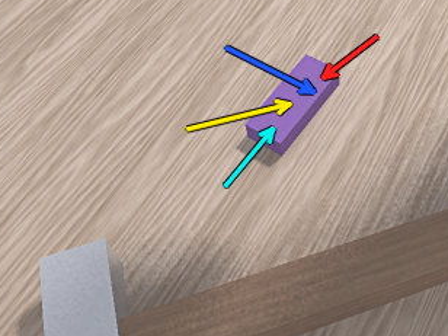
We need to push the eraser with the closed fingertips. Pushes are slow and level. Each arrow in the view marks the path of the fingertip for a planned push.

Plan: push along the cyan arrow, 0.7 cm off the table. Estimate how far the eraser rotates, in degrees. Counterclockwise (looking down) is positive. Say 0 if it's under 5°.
0
